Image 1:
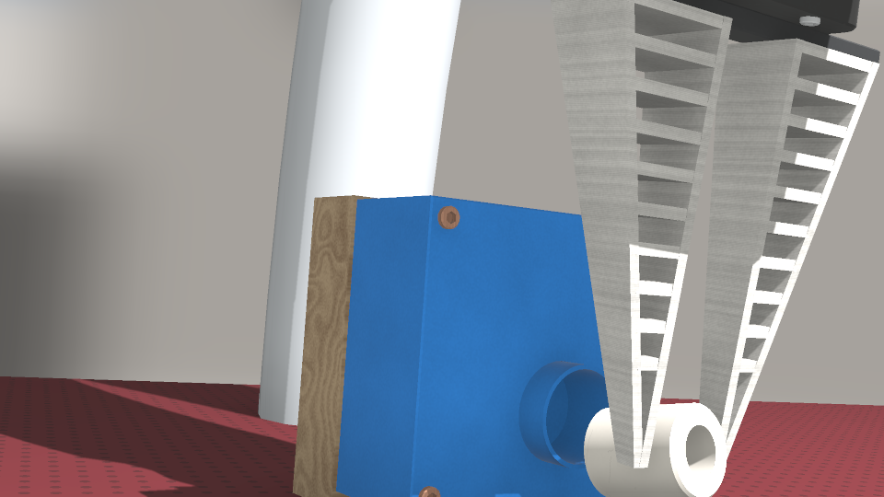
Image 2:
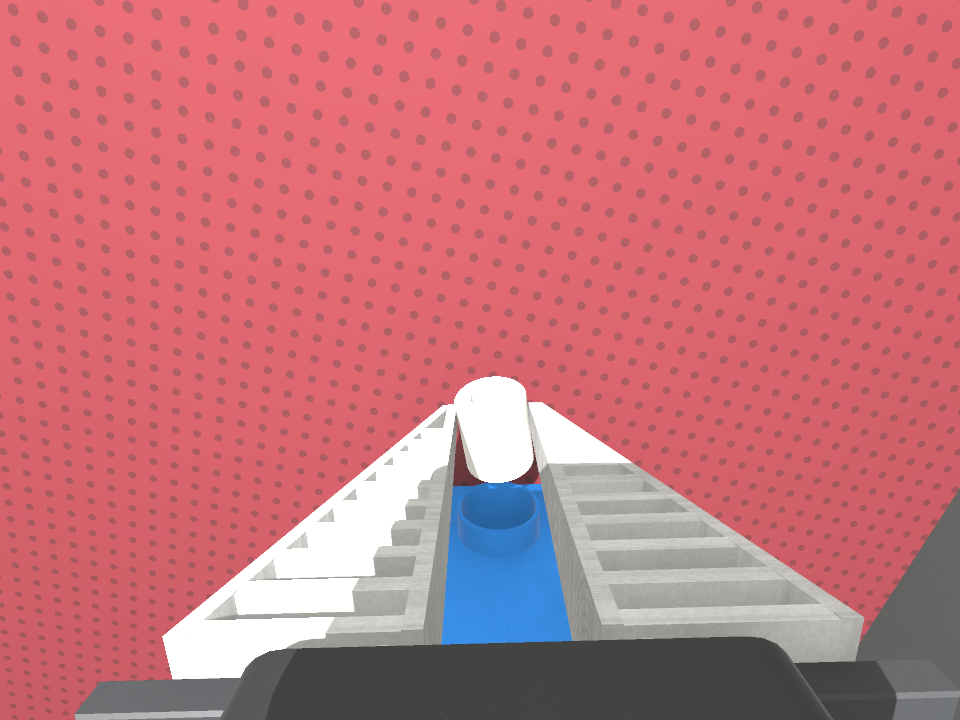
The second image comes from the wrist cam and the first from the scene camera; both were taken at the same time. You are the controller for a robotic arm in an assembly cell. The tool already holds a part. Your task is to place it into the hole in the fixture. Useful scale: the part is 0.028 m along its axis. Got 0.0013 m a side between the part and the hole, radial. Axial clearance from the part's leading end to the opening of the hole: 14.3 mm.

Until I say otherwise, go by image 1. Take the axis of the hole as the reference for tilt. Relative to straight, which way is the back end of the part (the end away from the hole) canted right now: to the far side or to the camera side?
Far side

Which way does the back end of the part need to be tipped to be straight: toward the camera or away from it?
The back end needs to be tipped toward the camera.

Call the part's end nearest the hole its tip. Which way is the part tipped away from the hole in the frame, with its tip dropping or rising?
dropping

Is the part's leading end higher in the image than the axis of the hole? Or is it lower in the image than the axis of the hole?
Lower

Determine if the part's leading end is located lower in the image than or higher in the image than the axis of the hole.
Lower

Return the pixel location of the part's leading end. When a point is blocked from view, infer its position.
(613, 452)

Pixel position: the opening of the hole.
(582, 416)

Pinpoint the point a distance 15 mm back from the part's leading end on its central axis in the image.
(658, 451)

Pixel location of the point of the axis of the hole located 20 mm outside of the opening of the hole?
(633, 426)

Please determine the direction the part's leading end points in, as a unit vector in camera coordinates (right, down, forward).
[-0.67, 0.15, 0.73]

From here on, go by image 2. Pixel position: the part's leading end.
(500, 458)

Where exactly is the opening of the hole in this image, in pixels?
(498, 504)

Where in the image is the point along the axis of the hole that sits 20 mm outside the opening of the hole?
(497, 456)

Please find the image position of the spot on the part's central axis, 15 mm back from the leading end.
(494, 426)

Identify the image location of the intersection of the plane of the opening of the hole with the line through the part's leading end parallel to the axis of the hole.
(500, 492)

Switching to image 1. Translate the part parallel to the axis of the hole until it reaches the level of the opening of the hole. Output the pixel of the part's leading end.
(577, 444)

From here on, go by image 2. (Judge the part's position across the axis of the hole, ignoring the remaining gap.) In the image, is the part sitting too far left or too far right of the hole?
Right

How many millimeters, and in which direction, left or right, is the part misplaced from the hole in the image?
1.0 mm, right
